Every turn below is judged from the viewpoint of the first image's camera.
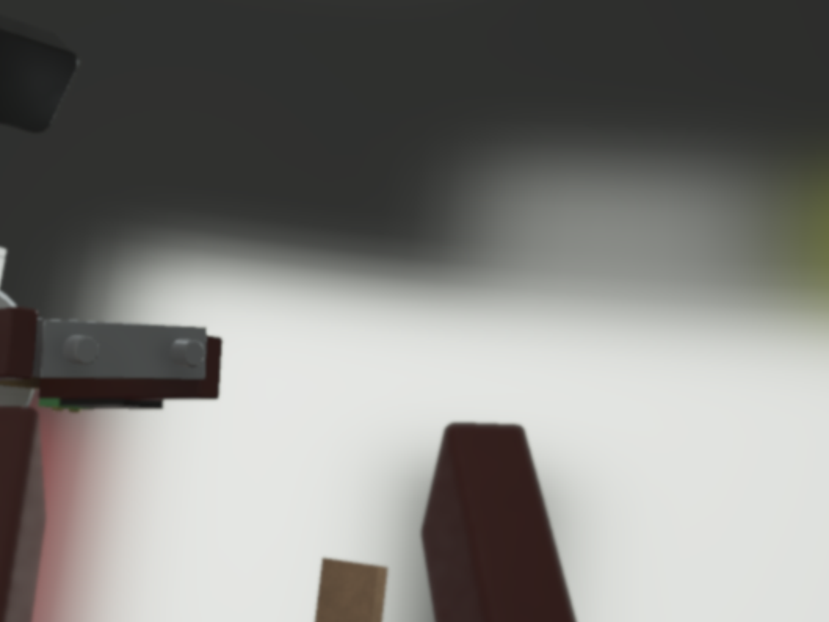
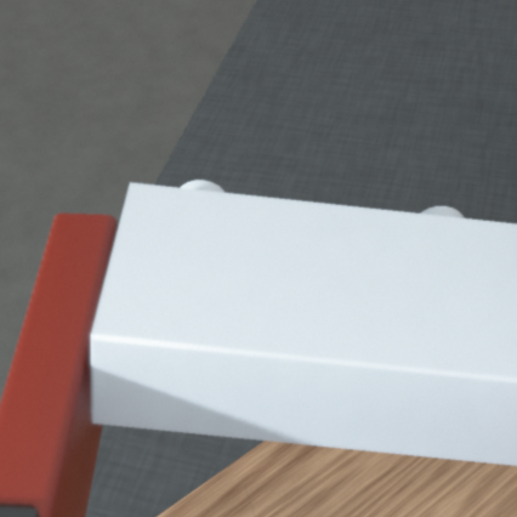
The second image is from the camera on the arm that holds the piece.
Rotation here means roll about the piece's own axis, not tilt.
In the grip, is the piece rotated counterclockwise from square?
Yes
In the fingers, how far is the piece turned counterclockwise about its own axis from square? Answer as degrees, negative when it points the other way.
5
